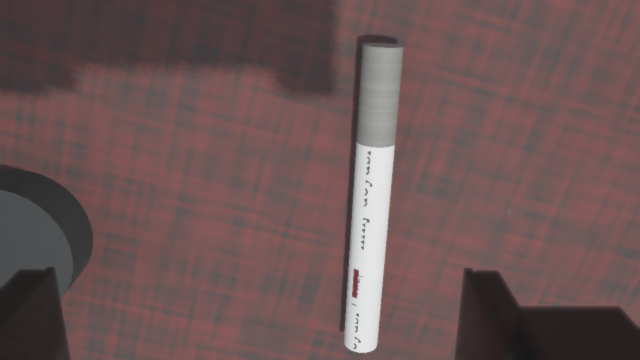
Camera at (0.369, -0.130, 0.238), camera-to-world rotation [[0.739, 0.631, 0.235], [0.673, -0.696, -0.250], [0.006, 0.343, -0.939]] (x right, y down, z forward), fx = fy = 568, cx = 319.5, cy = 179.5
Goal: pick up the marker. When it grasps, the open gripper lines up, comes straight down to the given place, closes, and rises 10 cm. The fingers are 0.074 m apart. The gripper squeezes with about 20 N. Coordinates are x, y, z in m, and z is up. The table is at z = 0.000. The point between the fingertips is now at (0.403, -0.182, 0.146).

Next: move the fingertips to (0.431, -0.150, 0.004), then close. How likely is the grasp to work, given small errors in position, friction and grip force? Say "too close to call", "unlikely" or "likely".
likely

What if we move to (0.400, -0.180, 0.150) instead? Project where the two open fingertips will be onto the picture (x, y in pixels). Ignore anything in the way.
(51, 315) and (461, 315)

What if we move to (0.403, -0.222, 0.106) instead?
(44, 326) and (316, 326)

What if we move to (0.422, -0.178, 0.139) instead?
(168, 338) and (527, 338)

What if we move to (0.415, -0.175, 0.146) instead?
(138, 332) and (528, 333)

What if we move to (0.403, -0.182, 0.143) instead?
(71, 308) and (454, 309)
